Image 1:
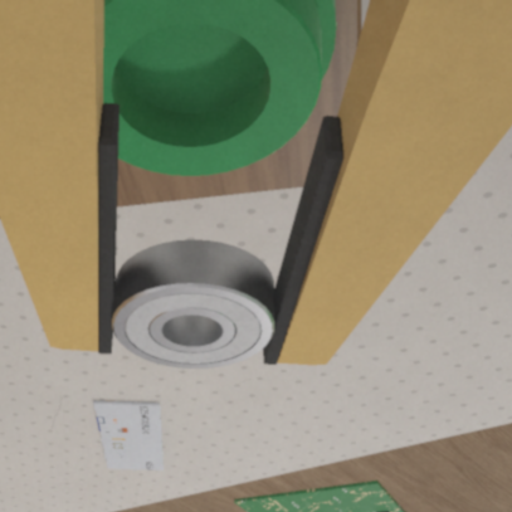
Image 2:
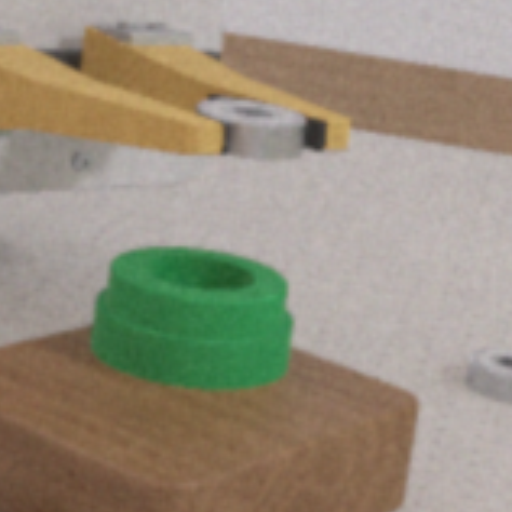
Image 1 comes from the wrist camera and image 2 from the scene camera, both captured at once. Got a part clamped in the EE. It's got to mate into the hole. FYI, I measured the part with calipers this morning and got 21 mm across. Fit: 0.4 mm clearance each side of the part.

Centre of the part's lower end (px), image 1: (194, 288)
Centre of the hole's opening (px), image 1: (190, 90)
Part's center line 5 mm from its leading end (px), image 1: (192, 320)
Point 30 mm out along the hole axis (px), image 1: (181, 273)
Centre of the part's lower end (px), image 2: (247, 146)
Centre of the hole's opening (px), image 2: (199, 272)
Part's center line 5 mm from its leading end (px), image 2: (250, 120)
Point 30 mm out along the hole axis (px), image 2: (218, 123)
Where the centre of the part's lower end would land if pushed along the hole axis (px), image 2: (229, 283)
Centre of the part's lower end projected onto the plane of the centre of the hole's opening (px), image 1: (200, 129)
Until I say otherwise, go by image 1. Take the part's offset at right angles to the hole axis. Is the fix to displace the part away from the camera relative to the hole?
No
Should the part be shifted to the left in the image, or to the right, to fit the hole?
It should be shifted to the left.
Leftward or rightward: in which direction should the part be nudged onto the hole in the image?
Leftward
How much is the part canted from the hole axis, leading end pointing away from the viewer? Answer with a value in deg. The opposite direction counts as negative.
0
